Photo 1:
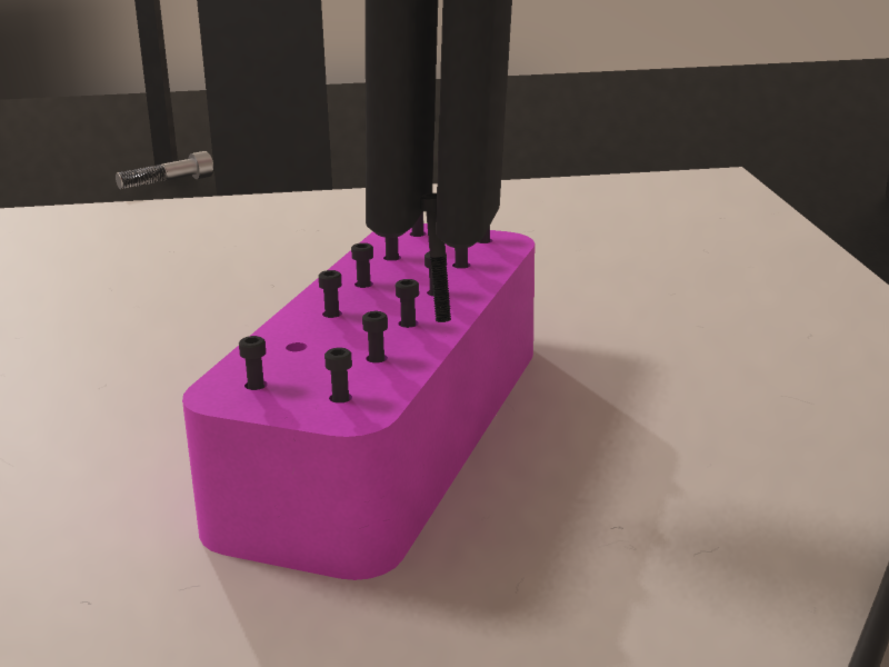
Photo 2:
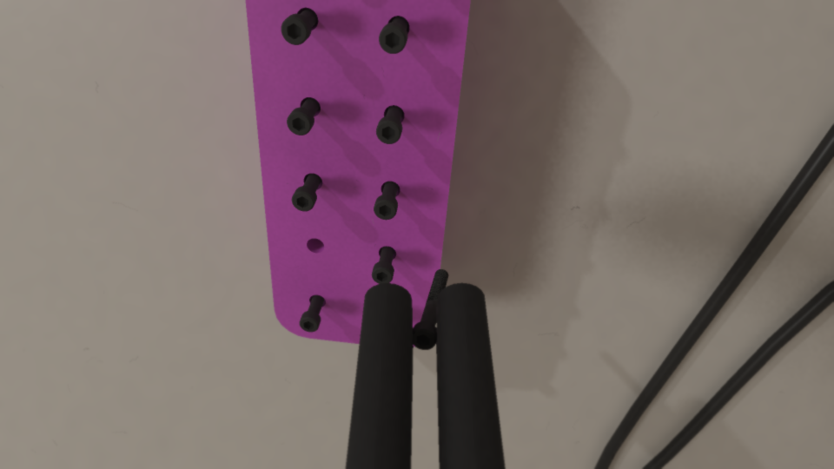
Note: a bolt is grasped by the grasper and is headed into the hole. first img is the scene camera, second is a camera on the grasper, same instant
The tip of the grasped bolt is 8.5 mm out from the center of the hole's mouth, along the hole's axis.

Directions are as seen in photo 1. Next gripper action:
Swing the bolt's tail end 3° right and 8° towards the camera, pivoting on its tip. Shift the bolt 27 mm left and 10 mm away from the camera. Then slide it straight in.
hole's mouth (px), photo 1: [296, 347]
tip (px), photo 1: [443, 320]
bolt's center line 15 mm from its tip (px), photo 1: [436, 239]
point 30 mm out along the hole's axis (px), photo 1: [284, 196]
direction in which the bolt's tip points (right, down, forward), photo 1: [0.08, 0.96, 0.28]
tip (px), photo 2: [441, 274]
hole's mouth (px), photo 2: [315, 245]
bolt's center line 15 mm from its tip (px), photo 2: [430, 314]
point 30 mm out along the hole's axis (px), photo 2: [276, 337]
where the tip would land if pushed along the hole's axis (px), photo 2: [443, 251]
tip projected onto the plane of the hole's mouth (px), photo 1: [444, 362]
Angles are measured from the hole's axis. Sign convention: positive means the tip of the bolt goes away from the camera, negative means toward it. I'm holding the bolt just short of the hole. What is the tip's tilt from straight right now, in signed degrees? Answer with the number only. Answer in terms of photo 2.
5
